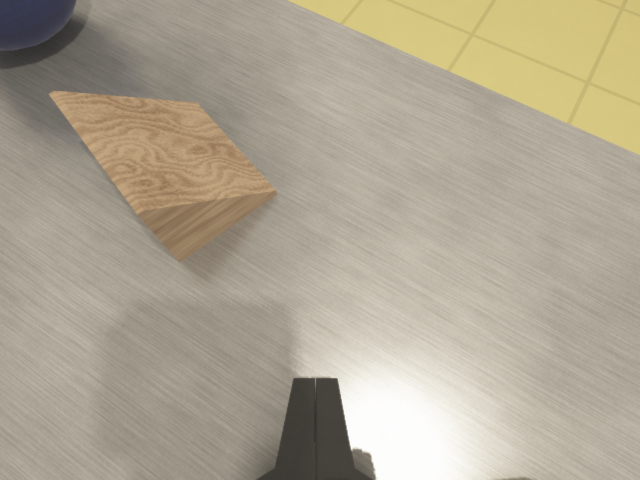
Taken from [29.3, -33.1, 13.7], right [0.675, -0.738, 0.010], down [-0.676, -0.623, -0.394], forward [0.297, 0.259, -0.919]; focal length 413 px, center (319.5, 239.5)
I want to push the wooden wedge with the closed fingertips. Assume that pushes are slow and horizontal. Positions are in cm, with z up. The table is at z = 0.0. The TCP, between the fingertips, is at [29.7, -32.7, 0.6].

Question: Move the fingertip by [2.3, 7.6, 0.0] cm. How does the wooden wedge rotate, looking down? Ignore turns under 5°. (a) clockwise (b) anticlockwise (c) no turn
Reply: b
